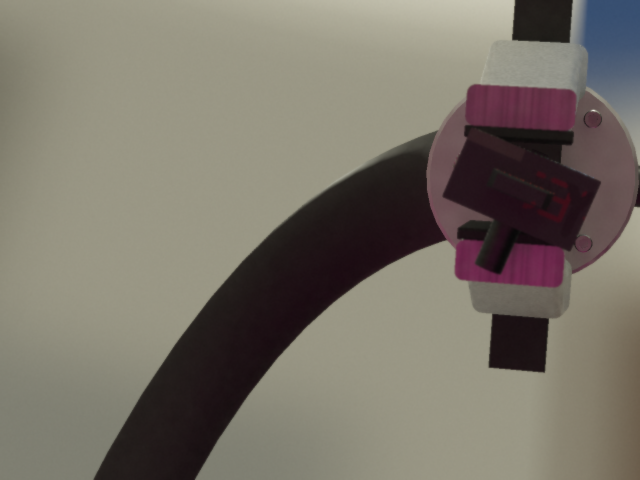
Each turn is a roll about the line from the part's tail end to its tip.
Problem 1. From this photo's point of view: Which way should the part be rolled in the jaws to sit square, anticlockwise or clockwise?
Anticlockwise

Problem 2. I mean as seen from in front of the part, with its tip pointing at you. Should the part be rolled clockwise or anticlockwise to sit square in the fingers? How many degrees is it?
Anticlockwise, 19°
